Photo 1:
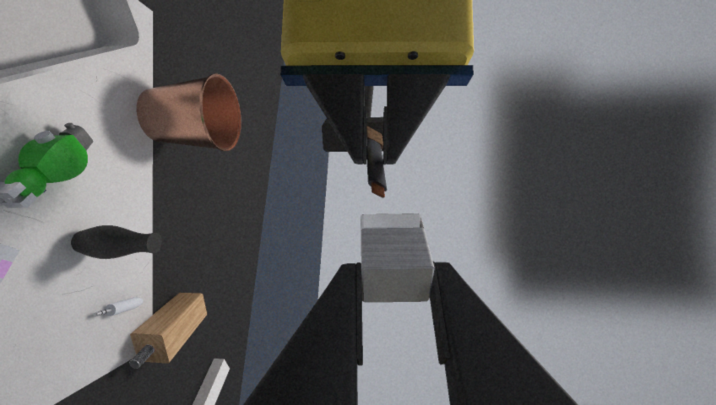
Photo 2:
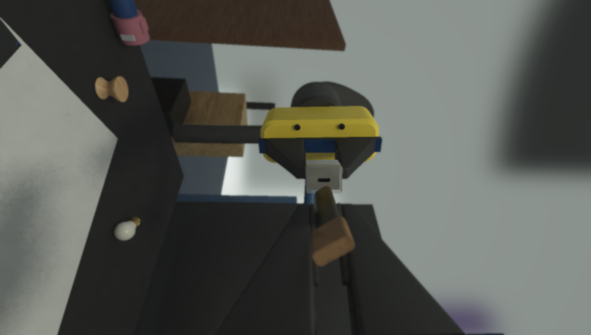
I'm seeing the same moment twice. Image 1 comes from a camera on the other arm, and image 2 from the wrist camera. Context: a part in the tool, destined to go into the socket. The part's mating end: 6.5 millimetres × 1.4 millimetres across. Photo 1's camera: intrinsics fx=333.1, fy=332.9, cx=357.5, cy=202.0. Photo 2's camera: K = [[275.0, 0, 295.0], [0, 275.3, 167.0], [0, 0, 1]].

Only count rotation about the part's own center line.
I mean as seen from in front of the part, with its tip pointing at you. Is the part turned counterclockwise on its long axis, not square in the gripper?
no
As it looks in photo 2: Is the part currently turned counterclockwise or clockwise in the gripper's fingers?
counterclockwise
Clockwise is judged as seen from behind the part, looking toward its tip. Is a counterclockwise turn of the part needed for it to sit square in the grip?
no
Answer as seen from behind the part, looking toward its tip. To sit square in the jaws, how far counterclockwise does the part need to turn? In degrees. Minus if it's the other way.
-31
